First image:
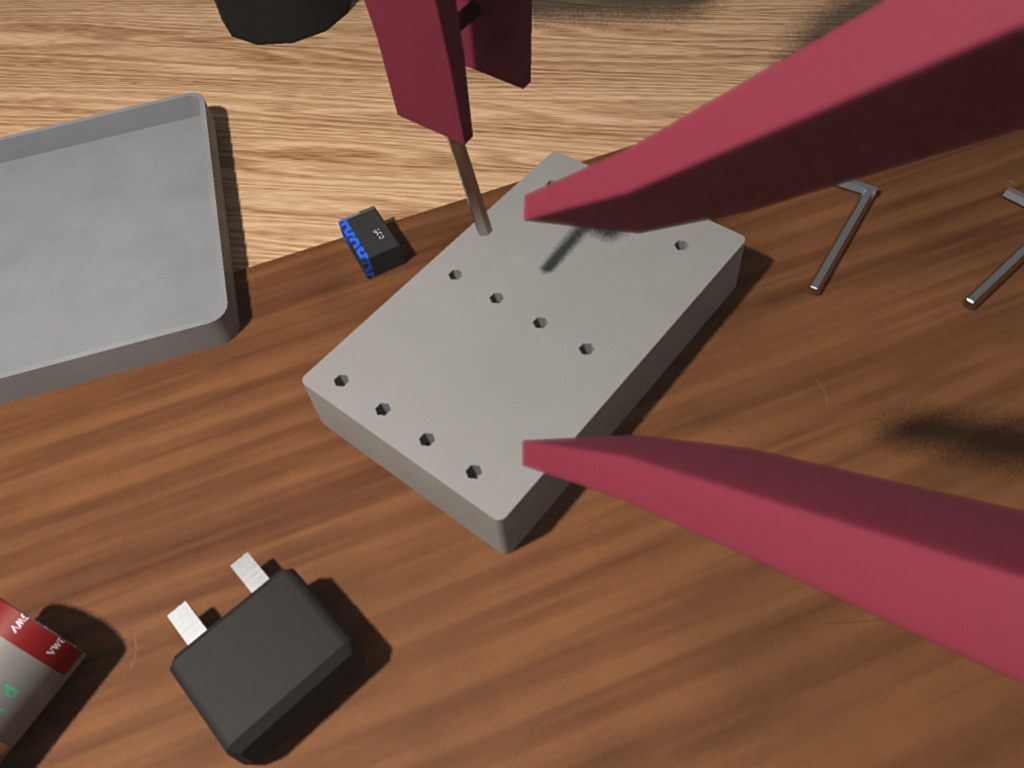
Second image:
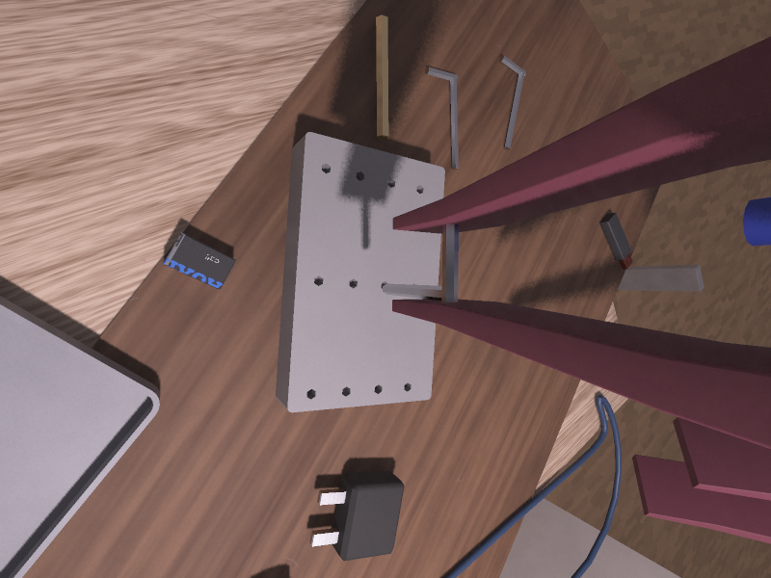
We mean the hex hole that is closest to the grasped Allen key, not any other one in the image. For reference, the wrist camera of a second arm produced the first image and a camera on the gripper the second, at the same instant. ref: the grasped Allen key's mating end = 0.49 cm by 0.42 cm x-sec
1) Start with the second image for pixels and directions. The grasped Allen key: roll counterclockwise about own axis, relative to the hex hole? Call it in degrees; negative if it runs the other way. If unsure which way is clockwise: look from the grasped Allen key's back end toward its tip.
4
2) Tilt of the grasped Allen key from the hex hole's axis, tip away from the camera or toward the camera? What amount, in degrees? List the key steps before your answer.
Tip at [386, 289]
50 mm back along its center line: [434, 292]
If it were straight, that would be at [458, 291]
The difference has a component of 21.9 px toward the camera
At about 2.34 px/mm, that's 21.9 / 2.34 = 9.4 mm
Its back end leans asin(9.4 / 50) = 11° that way, so its tip points away from the camera
=> 11° away
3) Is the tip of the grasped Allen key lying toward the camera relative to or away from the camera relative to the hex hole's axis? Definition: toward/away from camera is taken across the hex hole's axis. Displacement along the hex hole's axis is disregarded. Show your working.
The second image: tip at [386, 289], hex hole at [353, 283]
The first image: tip at [485, 231], hex hole at [496, 298]
Let g be the gap along the axis, d the offset away from the second image's camera, and s the offset downward in the second image
s ≈ 2.2 mm
In the second image it looks 15.3 mm out along the axis: 0.42 g + 0.91 d - 0.01 s = 15.3
In the first image it looks 20.9 mm out along the axis: 0.67 g - 0.51 d - 0.54 s = 20.9
Solving: g = 33.9 mm, d = 1.2 mm
=> Away
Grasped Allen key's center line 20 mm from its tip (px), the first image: [468, 179]
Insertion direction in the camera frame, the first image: [0.08, 0.58, 0.81]
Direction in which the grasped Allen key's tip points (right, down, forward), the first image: [0.24, 0.65, 0.72]
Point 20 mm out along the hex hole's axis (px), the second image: [370, 283]
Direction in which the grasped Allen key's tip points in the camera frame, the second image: [-0.32, -0.03, 0.95]
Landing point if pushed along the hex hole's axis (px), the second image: [355, 287]
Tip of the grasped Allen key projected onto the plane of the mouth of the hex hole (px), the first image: [495, 303]
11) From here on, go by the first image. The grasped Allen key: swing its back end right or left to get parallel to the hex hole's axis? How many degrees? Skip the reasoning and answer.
8° right
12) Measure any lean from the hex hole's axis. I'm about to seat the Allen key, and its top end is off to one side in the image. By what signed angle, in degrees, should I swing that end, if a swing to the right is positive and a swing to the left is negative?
8°
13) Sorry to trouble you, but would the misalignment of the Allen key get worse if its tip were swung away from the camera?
No
